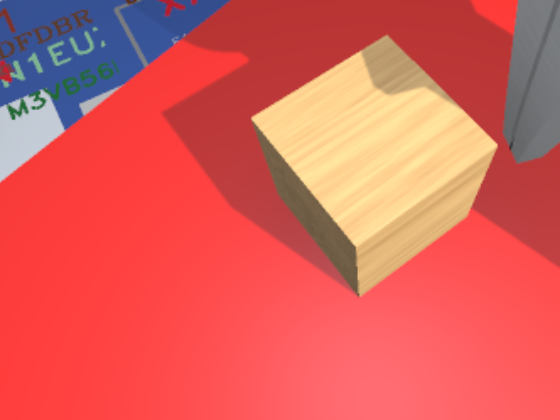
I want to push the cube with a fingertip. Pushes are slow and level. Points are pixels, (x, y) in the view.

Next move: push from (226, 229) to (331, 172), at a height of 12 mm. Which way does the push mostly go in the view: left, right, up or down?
right

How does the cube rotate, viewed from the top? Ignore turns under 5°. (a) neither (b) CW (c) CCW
b
